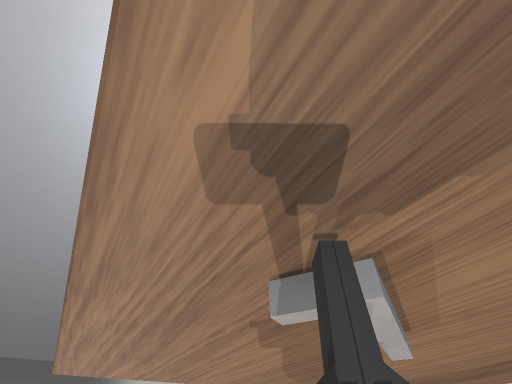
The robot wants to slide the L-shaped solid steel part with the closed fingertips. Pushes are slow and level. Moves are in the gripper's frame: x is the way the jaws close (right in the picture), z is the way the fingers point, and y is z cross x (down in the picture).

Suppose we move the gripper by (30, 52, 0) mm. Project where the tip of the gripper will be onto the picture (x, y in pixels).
(360, 294)

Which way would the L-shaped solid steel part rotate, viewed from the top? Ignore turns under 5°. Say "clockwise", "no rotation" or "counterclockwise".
no rotation

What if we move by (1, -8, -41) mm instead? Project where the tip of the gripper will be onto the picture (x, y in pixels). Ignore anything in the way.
(356, 344)

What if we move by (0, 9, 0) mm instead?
(324, 261)

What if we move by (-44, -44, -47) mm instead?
(215, 335)
